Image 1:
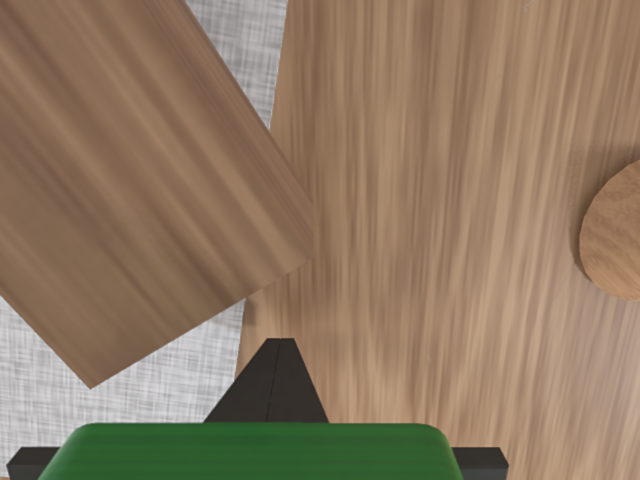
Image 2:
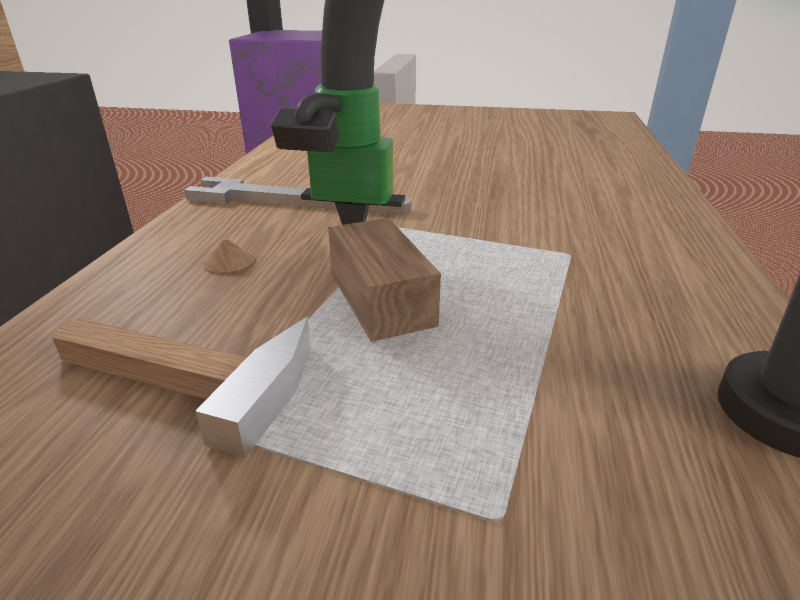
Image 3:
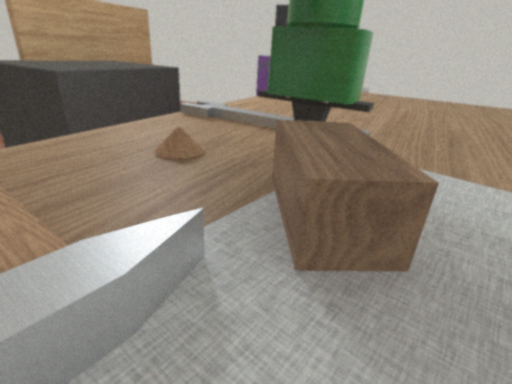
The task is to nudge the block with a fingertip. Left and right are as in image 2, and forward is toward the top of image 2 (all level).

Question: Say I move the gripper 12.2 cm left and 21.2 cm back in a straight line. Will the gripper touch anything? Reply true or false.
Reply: true
